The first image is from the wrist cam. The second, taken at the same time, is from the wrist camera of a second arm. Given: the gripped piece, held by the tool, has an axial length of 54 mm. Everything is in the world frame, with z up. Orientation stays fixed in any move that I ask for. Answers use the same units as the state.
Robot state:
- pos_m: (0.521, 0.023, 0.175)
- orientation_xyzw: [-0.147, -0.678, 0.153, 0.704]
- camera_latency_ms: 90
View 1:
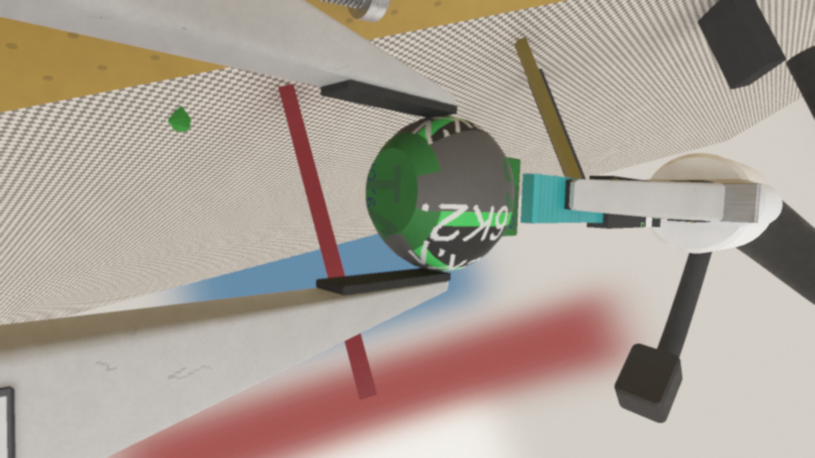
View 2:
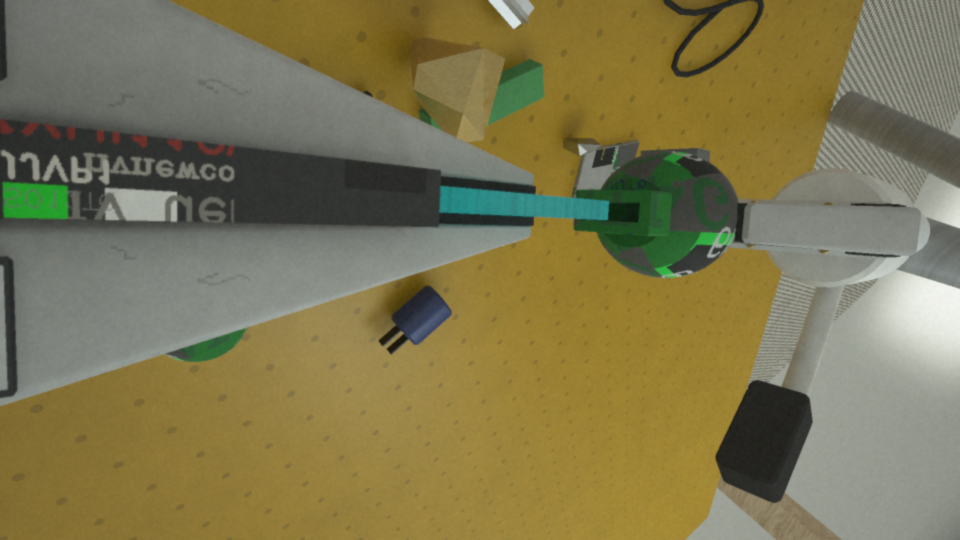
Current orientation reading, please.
[-0.147, -0.678, 0.153, 0.704]
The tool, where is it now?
(0.521, 0.023, 0.175)
